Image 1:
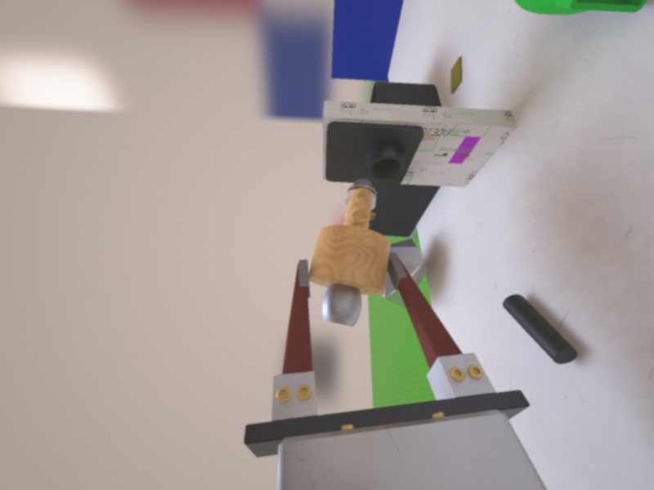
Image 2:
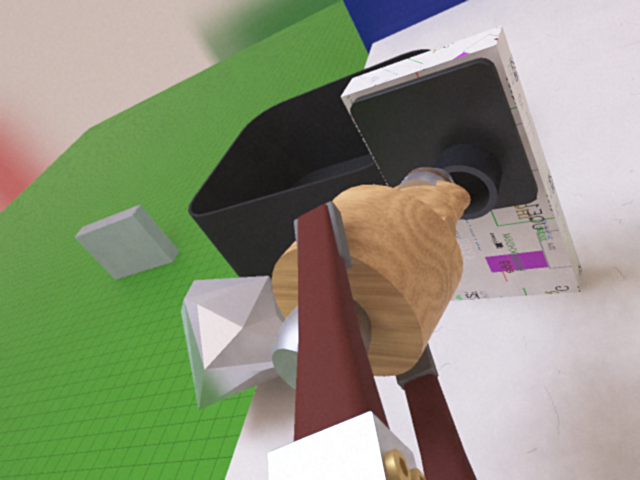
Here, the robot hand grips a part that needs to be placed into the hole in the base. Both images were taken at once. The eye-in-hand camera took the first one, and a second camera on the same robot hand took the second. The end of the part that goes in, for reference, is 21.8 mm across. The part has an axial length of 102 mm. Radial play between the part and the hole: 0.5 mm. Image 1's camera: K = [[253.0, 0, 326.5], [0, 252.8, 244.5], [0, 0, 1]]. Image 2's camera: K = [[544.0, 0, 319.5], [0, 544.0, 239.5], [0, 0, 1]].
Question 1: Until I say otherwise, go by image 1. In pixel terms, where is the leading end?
(363, 183)
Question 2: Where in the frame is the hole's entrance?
(386, 169)
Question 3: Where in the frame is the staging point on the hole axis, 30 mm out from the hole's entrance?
(387, 203)
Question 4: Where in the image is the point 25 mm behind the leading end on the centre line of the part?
(358, 213)
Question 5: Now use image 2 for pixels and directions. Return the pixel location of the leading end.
(438, 181)
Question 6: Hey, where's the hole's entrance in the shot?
(461, 193)
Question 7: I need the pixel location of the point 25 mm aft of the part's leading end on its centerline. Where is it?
(413, 216)
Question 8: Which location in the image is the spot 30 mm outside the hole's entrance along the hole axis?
(447, 242)
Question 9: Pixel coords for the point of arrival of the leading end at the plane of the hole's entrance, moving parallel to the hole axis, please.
(445, 161)
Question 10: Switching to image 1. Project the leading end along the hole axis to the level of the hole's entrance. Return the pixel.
(363, 168)
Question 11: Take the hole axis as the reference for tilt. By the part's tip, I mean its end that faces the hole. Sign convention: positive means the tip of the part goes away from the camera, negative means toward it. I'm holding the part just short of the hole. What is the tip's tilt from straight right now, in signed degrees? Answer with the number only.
-5
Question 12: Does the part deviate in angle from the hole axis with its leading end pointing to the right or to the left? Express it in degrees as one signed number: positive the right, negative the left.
10
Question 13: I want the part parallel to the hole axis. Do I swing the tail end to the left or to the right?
right
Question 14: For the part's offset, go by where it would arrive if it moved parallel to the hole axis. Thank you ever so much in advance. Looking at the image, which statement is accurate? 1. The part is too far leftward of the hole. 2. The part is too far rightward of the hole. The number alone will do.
1
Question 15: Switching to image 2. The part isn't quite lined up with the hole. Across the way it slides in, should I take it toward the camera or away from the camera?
away
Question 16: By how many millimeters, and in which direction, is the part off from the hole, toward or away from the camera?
14 mm toward the camera
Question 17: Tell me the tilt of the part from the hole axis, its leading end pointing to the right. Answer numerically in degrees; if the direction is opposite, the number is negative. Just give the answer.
10
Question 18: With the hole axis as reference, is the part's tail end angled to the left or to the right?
left
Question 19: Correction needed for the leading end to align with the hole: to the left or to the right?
right
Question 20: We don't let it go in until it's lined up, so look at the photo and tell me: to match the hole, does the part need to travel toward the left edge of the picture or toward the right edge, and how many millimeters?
Toward the right edge, 10 mm
